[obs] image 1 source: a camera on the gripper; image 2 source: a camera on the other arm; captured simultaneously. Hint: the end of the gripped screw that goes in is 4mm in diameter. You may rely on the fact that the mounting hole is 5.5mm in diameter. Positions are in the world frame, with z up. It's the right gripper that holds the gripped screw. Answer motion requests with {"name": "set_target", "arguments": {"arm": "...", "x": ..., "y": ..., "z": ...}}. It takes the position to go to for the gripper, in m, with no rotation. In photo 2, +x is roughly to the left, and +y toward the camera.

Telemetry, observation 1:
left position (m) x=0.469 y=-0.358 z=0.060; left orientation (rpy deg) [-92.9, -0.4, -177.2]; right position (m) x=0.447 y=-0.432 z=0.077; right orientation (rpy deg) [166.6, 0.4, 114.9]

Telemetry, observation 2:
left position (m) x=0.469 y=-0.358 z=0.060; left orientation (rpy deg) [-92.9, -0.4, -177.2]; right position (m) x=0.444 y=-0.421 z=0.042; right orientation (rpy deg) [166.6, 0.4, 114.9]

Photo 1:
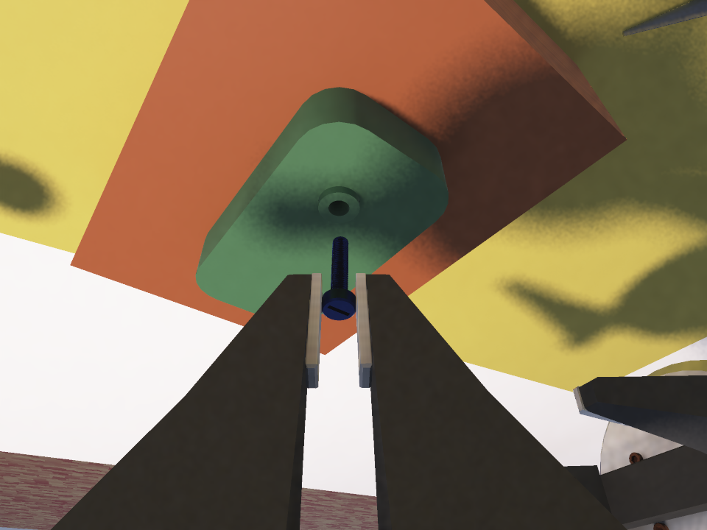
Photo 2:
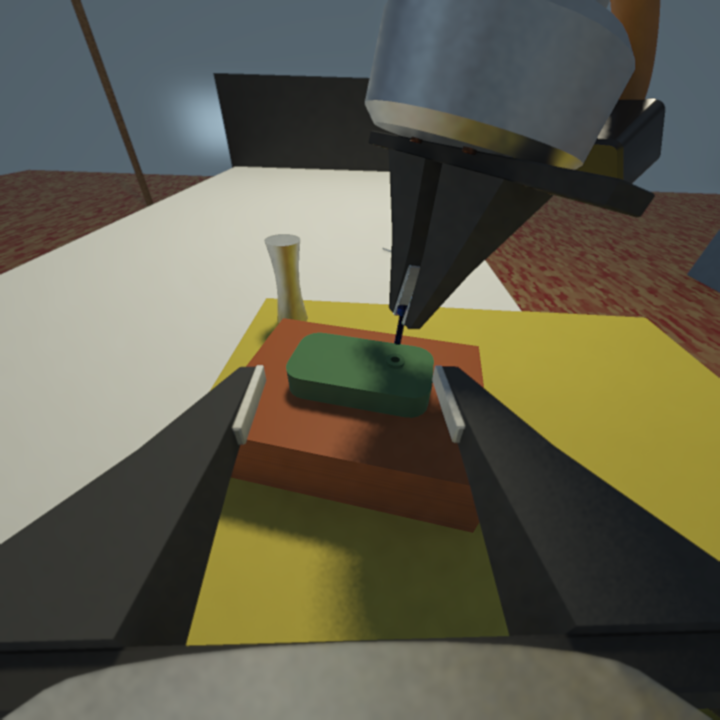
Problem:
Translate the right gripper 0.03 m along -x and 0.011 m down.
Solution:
{"name": "set_target", "arguments": {"arm": "right", "x": 0.414, "y": -0.421, "z": 0.031}}

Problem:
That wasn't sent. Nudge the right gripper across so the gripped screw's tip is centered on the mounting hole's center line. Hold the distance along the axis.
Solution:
{"name": "set_target", "arguments": {"arm": "right", "x": 0.444, "y": -0.422, "z": 0.042}}

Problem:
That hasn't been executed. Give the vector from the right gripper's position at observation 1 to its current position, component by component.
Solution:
x=-0.003 y=0.011 z=-0.035

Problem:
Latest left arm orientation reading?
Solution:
[-92.9, -0.4, -177.2]

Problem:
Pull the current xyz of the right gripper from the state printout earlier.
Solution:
x=0.444 y=-0.421 z=0.042
